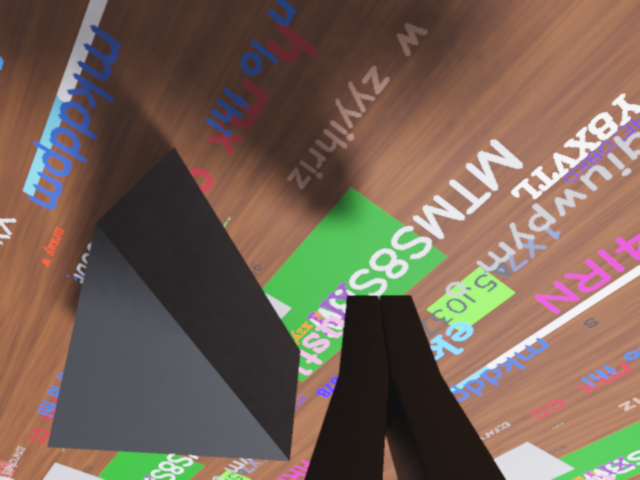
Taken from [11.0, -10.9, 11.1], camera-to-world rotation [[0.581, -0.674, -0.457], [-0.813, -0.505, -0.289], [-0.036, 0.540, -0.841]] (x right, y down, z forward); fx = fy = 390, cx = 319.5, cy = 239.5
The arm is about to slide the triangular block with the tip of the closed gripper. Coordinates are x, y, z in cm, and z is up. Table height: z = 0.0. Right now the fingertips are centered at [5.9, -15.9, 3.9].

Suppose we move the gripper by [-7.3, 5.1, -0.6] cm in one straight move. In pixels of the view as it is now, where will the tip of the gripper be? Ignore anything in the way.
[99, 373]

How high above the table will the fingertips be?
3.3 cm

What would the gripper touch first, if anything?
The triangular block

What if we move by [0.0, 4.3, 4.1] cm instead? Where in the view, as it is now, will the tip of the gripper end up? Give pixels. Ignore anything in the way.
[151, 404]
